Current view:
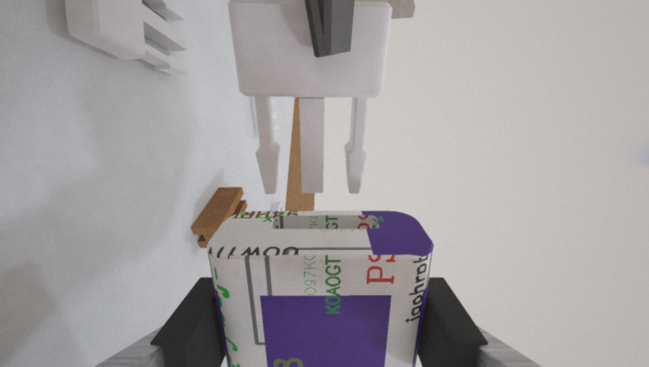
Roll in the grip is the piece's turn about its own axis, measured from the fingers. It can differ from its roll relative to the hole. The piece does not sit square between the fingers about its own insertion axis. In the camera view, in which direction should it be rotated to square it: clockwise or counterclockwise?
Counterclockwise

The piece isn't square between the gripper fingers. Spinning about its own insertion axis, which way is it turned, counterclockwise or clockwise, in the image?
clockwise

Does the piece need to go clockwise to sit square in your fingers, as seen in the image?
No

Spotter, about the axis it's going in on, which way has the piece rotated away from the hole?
Counterclockwise

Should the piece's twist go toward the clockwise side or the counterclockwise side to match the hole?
clockwise

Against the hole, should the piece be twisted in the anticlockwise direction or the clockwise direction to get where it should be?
clockwise

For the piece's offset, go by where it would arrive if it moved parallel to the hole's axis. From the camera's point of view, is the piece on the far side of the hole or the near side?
The far side

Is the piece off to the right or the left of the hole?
It's off to the left.

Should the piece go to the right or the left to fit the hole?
It should go to the right.

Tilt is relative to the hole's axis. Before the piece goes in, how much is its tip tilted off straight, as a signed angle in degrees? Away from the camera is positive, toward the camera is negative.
+10°

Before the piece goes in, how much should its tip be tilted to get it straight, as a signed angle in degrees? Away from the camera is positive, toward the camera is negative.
-10°

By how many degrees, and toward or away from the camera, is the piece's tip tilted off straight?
10 degrees, away from the camera.
